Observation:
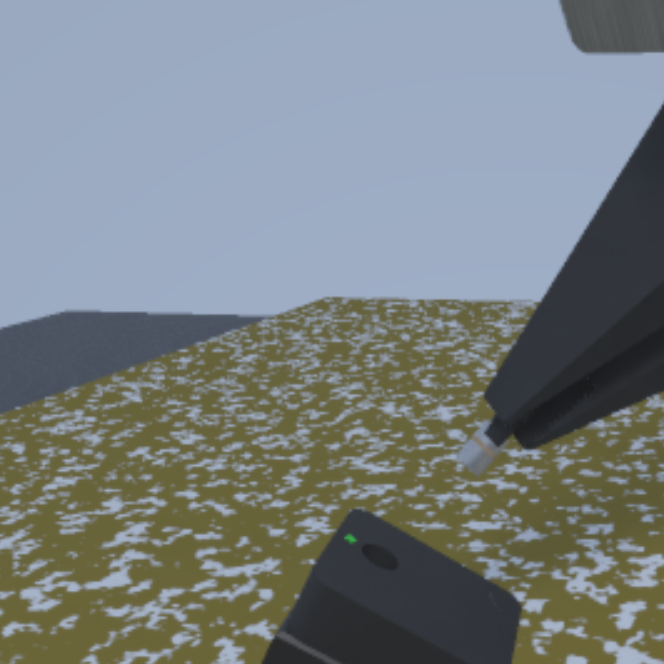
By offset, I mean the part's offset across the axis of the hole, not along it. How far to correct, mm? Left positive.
7.2 mm
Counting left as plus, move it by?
7.2 mm
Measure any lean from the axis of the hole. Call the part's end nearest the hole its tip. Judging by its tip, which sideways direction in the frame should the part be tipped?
Right
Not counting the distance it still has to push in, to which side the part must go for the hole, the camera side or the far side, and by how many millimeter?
To the camera side, 55.0 mm.
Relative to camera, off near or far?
Far
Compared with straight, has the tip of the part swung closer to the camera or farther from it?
closer
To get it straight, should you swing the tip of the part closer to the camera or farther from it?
farther
